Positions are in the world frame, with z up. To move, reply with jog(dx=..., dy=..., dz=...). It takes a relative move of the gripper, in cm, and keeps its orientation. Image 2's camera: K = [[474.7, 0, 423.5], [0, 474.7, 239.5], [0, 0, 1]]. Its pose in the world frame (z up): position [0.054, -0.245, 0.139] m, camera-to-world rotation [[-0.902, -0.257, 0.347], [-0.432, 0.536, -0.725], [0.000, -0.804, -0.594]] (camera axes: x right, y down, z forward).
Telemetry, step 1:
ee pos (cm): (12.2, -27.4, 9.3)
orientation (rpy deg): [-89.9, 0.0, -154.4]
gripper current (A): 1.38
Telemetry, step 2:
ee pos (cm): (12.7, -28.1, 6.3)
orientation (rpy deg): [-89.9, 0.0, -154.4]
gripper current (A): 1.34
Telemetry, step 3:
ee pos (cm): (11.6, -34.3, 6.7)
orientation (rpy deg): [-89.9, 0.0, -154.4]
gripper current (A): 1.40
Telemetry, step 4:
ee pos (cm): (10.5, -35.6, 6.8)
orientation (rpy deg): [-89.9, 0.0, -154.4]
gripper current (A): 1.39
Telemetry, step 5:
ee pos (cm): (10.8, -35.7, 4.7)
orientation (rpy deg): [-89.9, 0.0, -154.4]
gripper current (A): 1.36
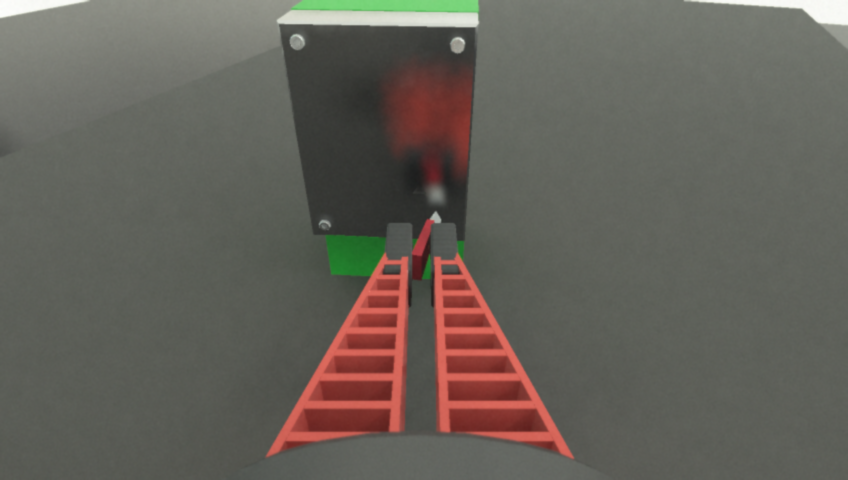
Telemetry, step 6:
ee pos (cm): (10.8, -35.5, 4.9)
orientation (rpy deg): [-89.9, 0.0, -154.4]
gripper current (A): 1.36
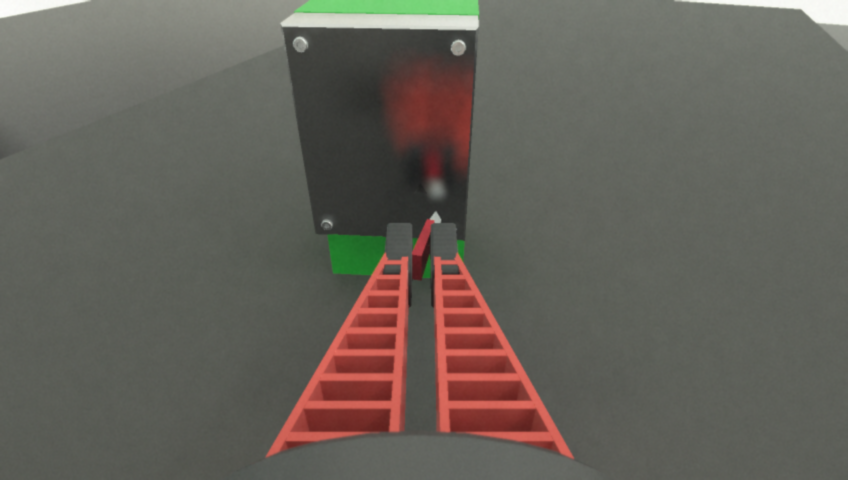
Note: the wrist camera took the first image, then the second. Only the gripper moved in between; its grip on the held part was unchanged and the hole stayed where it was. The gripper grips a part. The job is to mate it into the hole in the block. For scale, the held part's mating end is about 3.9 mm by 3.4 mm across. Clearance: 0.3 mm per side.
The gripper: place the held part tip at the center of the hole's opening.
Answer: jog(dx=0.8, dy=-0.4, dz=0.6)

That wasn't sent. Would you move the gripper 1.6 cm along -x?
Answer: jog(dx=-1.6, dy=0.0, dz=0.0)

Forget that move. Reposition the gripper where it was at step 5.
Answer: jog(dx=0.0, dy=-0.2, dz=-0.2)
